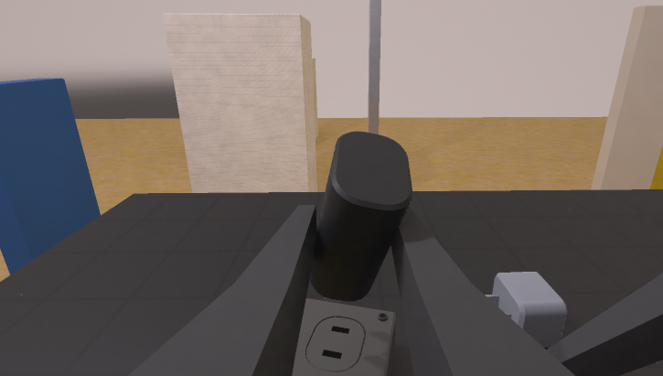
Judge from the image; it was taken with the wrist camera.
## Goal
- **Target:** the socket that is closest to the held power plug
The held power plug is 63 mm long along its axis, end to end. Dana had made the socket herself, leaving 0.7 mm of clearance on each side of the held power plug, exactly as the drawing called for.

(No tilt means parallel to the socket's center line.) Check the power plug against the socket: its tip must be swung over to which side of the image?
Right
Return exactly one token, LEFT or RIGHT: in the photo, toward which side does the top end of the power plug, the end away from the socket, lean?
RIGHT
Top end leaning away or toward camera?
toward
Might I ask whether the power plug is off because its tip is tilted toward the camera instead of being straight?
No
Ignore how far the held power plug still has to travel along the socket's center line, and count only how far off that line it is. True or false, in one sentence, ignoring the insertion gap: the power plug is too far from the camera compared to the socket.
True, it is too far from the camera.
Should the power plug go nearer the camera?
Yes
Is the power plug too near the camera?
No
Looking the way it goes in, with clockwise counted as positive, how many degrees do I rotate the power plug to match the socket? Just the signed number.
+13
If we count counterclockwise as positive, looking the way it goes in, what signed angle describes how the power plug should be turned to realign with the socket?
-13°
